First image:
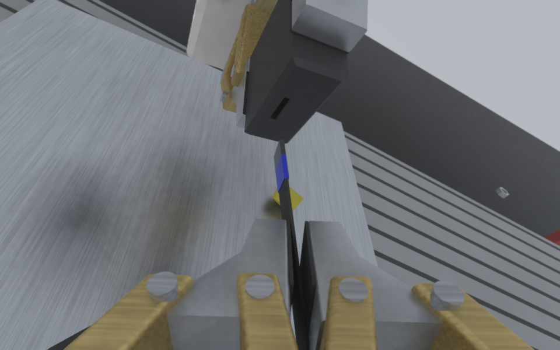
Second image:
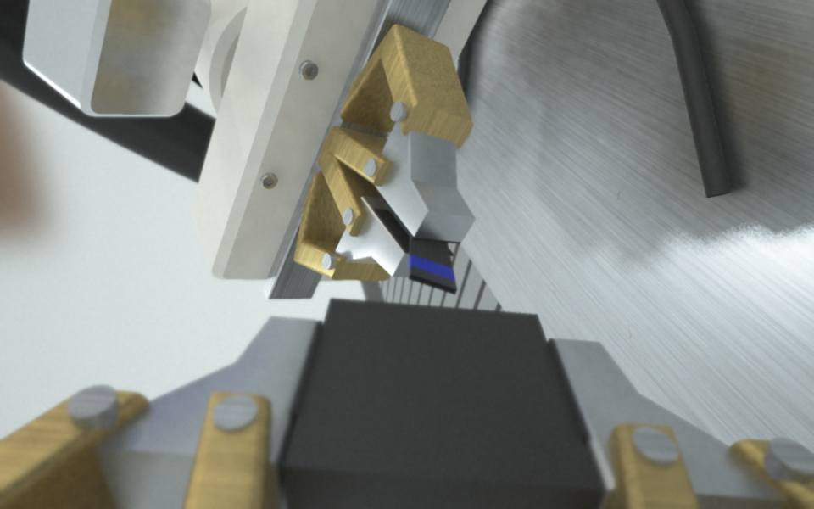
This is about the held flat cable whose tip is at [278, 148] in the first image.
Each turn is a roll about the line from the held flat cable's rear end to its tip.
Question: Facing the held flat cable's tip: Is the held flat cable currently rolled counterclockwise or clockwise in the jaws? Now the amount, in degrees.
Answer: 6° counterclockwise
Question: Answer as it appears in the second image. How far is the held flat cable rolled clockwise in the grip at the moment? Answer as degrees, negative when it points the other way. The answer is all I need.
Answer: -6
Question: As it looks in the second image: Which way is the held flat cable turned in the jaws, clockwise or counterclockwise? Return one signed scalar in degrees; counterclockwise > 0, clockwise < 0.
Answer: 6
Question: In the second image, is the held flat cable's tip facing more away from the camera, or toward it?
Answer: toward
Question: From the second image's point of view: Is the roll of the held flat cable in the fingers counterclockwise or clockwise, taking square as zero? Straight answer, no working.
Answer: counterclockwise
